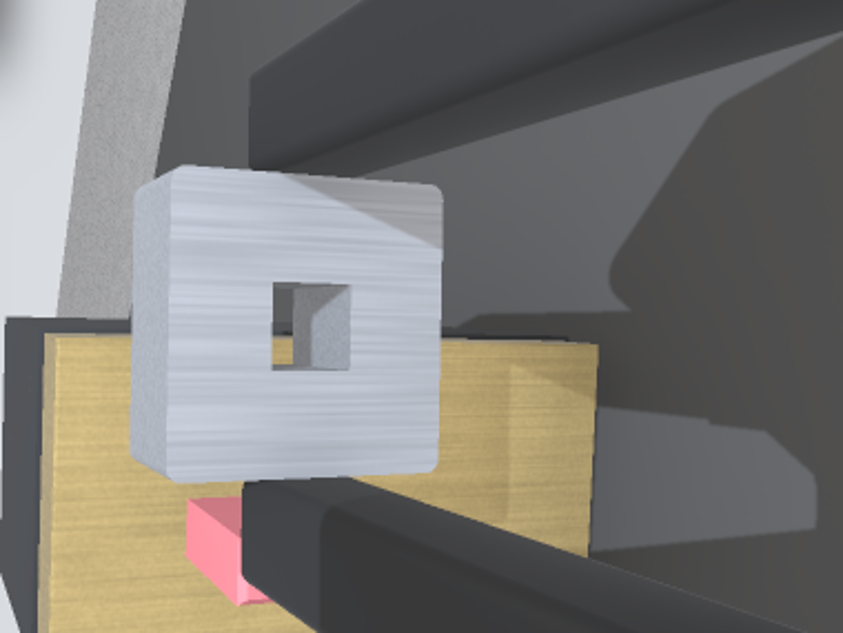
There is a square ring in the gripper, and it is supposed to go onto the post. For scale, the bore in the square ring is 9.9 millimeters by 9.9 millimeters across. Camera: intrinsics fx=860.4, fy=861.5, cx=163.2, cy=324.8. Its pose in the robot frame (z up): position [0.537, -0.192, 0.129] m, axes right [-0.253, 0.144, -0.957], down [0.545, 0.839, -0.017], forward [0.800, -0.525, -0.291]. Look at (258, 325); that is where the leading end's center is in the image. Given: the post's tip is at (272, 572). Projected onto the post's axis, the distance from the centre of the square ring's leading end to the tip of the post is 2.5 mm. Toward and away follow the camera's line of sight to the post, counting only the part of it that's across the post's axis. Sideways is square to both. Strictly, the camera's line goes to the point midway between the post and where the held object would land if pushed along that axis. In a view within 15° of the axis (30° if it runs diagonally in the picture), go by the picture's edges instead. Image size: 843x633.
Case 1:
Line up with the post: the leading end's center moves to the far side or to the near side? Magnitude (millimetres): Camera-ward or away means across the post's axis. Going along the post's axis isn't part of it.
17.7 mm to the far side

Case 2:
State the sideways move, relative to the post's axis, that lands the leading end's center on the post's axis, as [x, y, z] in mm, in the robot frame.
[19.5, 27.2, -4.4]

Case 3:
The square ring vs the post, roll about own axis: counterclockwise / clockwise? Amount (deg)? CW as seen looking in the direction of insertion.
0°

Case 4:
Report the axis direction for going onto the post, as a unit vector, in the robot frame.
[0.81, -0.58, 0.00]

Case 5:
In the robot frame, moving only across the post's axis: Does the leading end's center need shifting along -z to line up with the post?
yes

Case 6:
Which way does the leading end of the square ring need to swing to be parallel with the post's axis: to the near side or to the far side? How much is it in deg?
0°
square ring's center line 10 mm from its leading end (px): (293, 326)
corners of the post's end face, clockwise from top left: (249, 547), (298, 544), (296, 596), (247, 600)
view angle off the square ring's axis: 24°
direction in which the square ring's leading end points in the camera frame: [-0.31, -0.01, 0.95]
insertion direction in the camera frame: [-0.29, -0.05, 0.96]
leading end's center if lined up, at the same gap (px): (280, 578)
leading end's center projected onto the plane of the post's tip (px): (251, 324)
